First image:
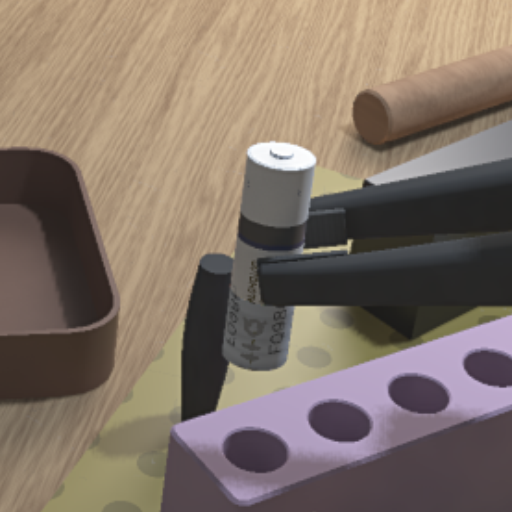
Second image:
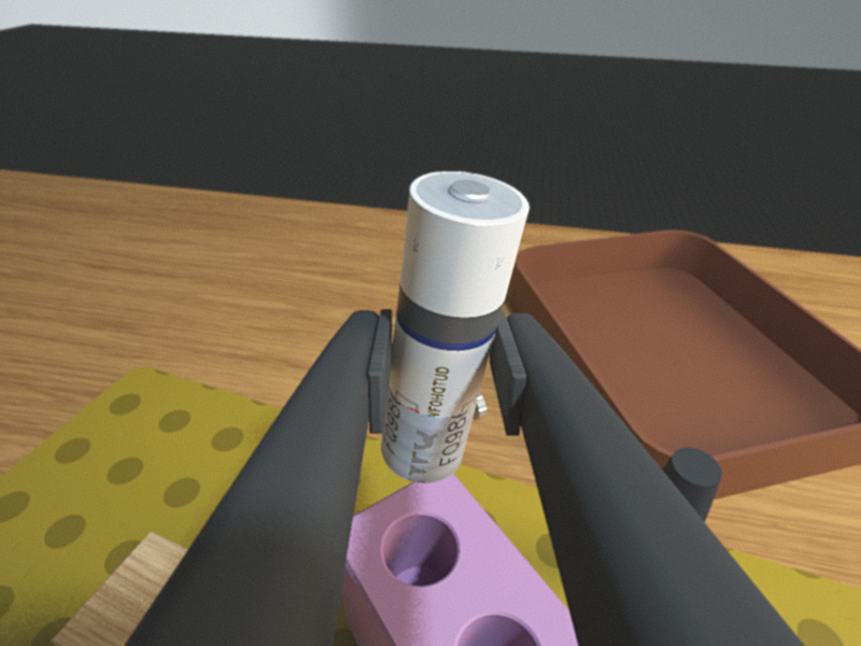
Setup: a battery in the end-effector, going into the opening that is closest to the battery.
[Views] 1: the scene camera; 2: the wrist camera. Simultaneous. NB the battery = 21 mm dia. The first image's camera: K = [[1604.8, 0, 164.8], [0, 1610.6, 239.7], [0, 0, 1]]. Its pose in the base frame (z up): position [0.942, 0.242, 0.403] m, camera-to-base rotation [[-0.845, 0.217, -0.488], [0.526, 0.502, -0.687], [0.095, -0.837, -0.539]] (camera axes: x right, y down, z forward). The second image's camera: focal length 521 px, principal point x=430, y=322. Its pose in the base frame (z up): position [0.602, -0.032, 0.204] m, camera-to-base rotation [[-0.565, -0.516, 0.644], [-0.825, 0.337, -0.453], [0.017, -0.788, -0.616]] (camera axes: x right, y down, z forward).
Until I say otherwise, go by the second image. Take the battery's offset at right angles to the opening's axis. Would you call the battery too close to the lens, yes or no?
No
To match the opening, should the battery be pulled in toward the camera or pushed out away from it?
Pulled in
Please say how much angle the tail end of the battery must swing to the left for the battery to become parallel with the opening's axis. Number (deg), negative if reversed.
7
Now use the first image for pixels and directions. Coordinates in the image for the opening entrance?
x=255, y=449
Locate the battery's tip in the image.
x=254, y=355
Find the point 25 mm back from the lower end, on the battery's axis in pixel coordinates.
x=263, y=286
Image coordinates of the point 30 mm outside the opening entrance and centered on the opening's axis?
x=266, y=378
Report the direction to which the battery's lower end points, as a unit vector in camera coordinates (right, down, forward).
[-0.09, 0.89, 0.44]
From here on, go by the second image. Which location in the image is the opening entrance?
x=420, y=547
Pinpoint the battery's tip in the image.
x=421, y=449
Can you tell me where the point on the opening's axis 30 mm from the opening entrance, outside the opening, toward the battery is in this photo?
x=421, y=486
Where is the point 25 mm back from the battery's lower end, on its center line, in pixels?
x=434, y=379
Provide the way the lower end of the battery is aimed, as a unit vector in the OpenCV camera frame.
[-0.13, 0.79, 0.60]
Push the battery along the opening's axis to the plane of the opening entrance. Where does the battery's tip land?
x=420, y=530
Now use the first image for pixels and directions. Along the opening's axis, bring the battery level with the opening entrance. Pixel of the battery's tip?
x=240, y=447
